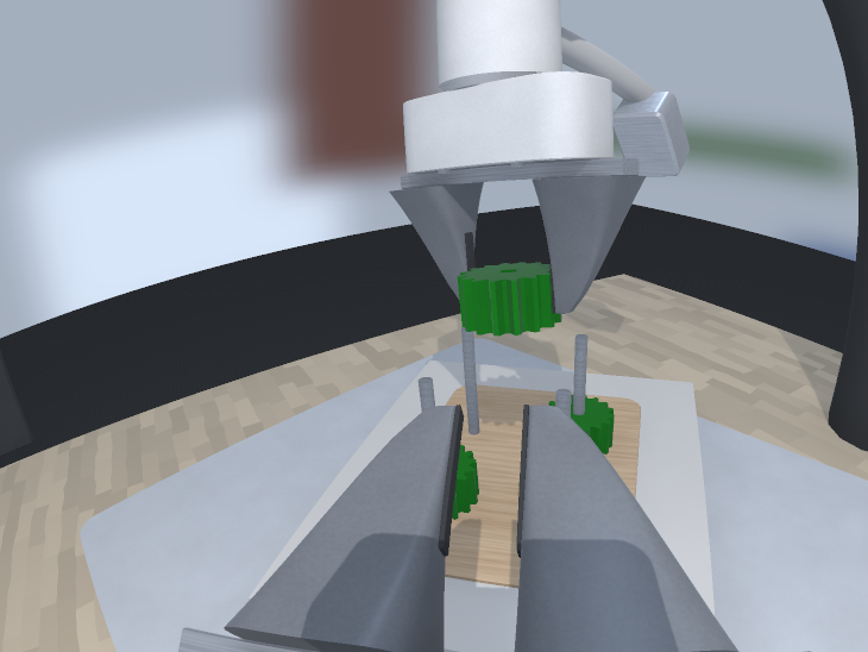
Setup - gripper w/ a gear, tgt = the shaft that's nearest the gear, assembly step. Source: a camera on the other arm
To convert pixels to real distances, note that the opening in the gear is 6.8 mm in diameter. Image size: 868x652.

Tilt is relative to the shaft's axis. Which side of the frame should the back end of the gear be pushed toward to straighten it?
Right
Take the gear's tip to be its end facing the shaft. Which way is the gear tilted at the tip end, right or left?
Right
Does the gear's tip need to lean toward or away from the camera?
It needs to lean away from the camera.
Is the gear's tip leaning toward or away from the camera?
It's leaning toward the camera.
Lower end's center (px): (512,321)
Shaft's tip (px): (563,392)
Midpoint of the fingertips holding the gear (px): (513,307)
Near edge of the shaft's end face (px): (563,396)
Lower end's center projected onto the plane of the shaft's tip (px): (513,390)
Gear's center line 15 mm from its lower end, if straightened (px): (511,284)
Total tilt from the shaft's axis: 6.7°
